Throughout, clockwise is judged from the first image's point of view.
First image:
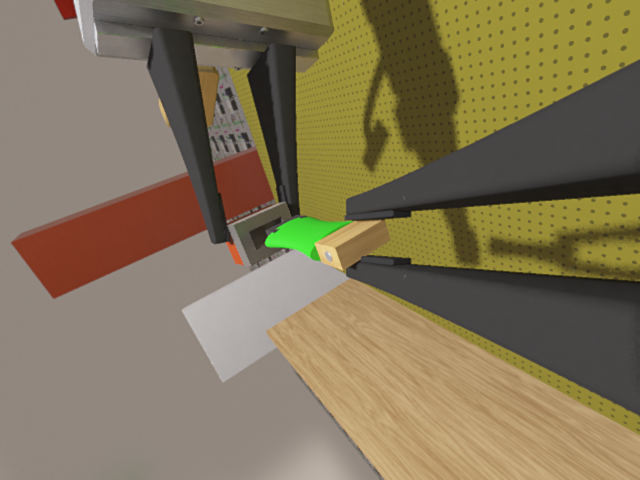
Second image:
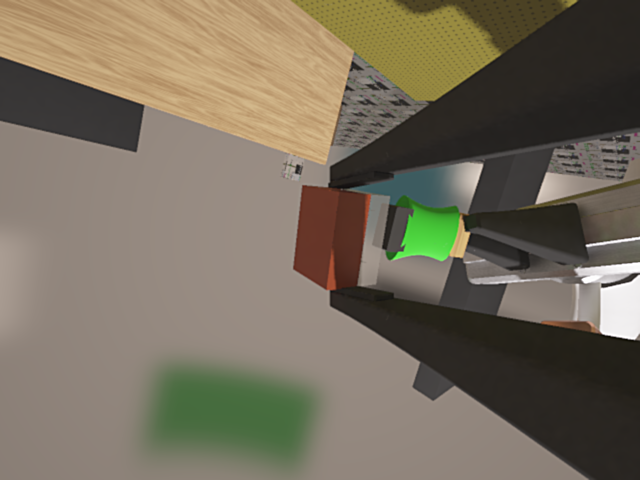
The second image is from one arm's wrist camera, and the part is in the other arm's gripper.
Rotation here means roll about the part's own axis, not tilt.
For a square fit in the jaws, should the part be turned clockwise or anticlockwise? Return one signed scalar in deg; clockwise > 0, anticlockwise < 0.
25.8
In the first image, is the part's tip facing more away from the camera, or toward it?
away
